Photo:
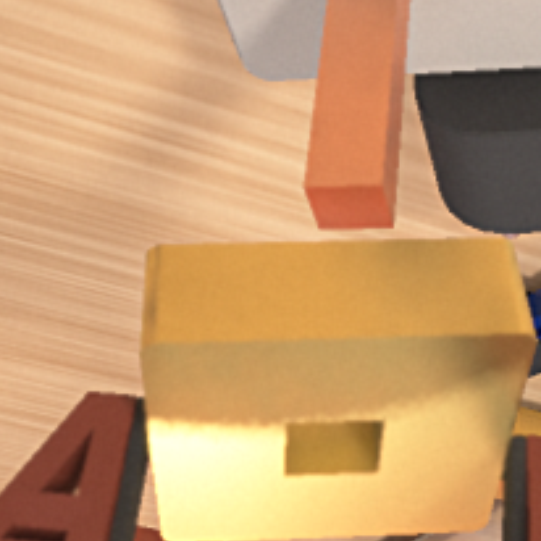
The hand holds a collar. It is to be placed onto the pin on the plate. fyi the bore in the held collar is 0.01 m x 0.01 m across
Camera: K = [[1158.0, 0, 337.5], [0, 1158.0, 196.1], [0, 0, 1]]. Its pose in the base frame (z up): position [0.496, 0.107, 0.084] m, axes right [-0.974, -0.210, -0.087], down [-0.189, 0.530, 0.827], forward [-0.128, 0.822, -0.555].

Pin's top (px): (349, 208)
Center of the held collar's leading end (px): (325, 351)
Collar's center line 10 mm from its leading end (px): (331, 429)
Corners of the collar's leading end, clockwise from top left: (144, 242), (516, 234), (469, 438), (166, 449)
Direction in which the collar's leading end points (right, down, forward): [-0.07, -0.71, 0.70]
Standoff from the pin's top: 18.3 mm
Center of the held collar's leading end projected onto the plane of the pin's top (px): (340, 212)
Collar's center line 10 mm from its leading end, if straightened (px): (316, 438)
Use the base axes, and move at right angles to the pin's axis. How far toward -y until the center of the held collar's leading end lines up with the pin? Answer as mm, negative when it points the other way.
+1.3
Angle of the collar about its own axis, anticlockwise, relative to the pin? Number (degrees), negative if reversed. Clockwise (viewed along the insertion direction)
-13
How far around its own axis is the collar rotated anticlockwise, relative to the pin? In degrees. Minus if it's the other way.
-13
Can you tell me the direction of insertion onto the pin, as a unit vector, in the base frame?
[0.00, 0.00, -1.00]
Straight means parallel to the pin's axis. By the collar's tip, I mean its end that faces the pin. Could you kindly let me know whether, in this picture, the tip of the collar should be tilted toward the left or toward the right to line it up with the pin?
The tip should be tilted toward the right.
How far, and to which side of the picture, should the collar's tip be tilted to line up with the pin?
8° to the right
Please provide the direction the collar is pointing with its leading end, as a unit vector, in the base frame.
[0.11, 0.21, -0.97]
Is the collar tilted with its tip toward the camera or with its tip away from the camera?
It's tilted 11° with its tip away from the camera.
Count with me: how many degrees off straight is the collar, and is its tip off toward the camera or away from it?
11 degrees, away from the camera.
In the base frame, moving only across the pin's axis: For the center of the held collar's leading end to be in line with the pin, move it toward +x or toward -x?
-x
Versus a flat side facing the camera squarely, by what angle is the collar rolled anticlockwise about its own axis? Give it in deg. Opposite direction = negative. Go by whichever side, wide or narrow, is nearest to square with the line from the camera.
-5
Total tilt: 14°
